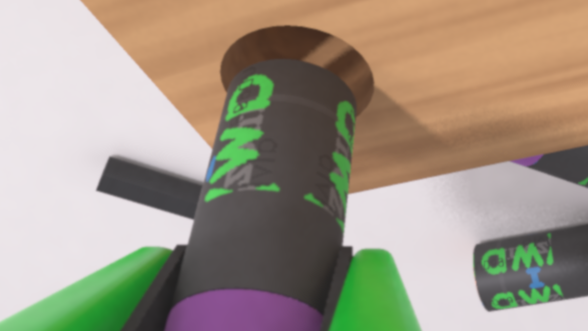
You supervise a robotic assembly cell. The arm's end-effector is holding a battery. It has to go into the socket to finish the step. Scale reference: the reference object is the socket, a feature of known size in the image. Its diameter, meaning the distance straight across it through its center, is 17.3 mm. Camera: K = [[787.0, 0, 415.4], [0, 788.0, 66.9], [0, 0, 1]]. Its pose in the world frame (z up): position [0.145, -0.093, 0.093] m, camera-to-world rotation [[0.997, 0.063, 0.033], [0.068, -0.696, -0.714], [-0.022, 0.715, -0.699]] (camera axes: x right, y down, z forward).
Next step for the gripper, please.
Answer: It's lined up and straight, so slide it straight in.
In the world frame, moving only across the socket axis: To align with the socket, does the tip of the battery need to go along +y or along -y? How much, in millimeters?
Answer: +y, 0.7 mm
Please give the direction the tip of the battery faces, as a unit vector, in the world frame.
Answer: [0.00, 0.00, -1.00]
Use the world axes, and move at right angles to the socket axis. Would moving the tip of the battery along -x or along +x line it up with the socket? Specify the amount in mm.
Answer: +x, 0.3 mm
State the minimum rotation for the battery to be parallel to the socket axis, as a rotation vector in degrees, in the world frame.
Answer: [0, 0, 0]
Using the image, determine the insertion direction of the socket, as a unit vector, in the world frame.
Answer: [0.00, 0.00, -1.00]
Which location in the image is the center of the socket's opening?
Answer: (297, 81)
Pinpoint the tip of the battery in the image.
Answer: (292, 102)
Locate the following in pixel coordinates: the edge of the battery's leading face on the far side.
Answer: (285, 141)
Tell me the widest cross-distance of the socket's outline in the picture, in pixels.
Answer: 155 px
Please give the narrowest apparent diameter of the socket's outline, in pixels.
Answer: 104 px
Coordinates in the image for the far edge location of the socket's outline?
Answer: (289, 129)
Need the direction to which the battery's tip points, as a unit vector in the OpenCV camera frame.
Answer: [0.02, -0.71, 0.70]
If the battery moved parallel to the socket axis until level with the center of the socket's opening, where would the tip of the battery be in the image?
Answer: (295, 85)
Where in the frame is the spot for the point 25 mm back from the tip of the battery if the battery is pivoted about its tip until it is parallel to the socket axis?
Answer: (255, 312)
